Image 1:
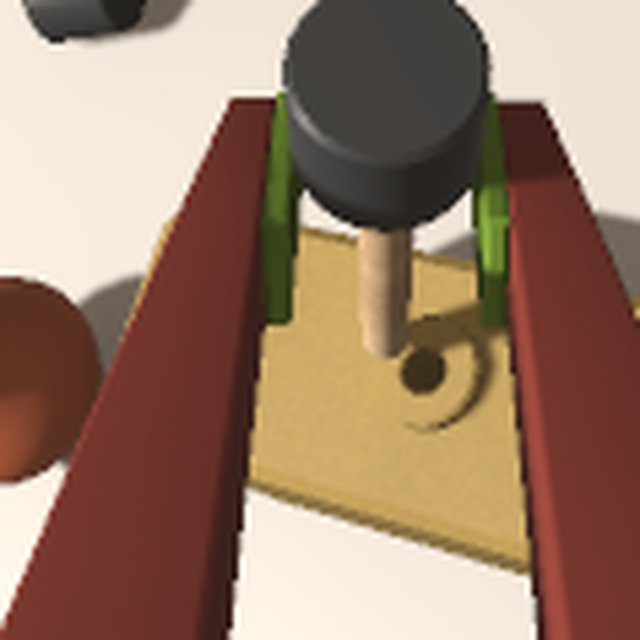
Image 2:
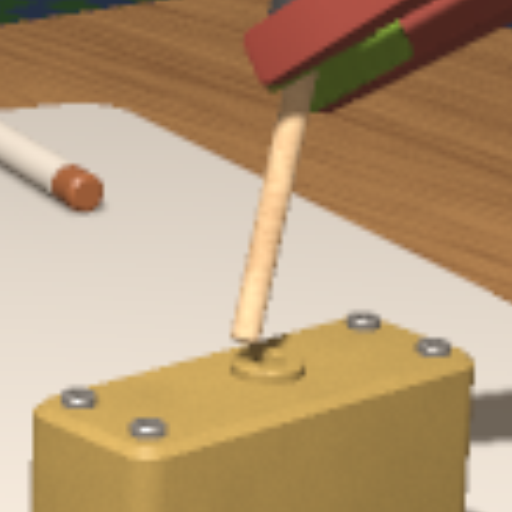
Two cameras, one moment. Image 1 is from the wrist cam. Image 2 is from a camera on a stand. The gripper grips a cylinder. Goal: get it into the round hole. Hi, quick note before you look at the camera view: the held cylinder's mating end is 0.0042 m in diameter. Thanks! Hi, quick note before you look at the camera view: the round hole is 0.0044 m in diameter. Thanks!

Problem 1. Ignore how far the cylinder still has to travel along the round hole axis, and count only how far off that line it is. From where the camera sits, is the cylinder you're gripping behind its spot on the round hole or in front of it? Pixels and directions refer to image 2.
In front
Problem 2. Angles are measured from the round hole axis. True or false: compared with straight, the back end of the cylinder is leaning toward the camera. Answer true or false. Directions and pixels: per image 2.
false
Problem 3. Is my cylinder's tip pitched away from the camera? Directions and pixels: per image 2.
No.
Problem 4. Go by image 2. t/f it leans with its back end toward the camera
false
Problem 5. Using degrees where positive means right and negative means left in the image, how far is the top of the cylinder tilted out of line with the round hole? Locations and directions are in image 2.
9.4°
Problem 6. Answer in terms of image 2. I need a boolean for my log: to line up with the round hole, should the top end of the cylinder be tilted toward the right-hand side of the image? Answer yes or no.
no
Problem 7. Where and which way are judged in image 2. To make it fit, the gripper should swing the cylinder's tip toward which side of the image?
Right
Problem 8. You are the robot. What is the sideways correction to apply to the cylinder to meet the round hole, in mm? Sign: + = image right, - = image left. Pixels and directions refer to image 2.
+3 mm
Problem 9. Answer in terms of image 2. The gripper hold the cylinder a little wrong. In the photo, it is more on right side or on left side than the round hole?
Left side
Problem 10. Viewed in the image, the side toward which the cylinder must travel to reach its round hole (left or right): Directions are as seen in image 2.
Right
